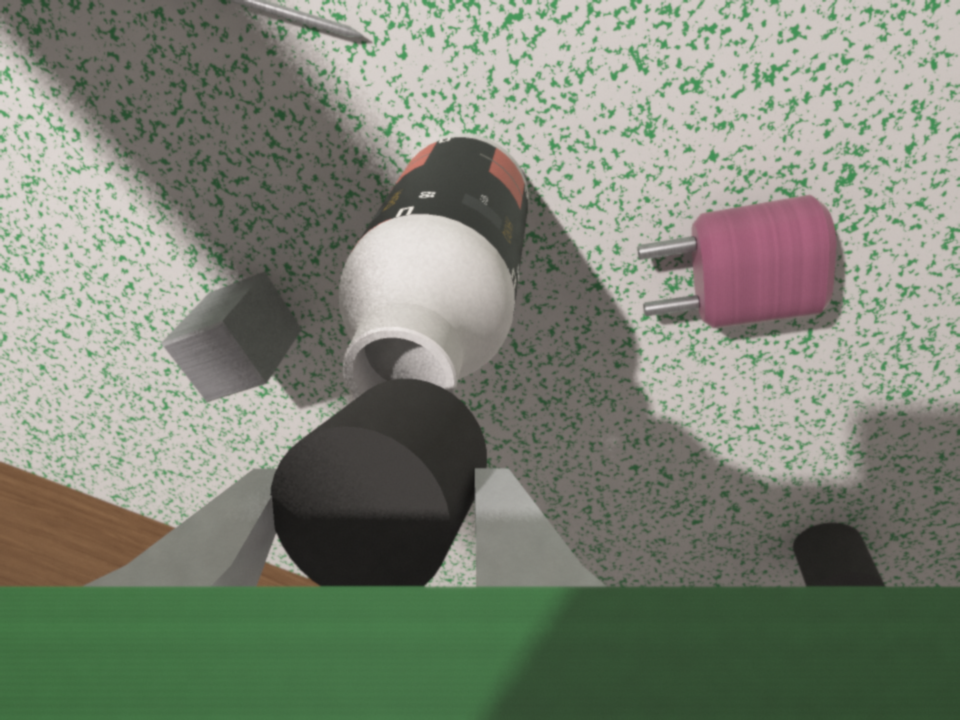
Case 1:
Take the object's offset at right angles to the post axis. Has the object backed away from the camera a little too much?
Yes
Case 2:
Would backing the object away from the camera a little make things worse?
Yes
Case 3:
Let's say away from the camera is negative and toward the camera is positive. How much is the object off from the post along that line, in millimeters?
-1 mm
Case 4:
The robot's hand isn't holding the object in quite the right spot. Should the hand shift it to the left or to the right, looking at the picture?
It should shift it to the left.
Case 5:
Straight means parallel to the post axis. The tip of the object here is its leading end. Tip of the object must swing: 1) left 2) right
1
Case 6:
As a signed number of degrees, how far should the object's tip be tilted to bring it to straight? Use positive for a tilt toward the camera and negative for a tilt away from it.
+17°
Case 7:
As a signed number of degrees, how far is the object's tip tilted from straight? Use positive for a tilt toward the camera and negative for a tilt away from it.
-17°
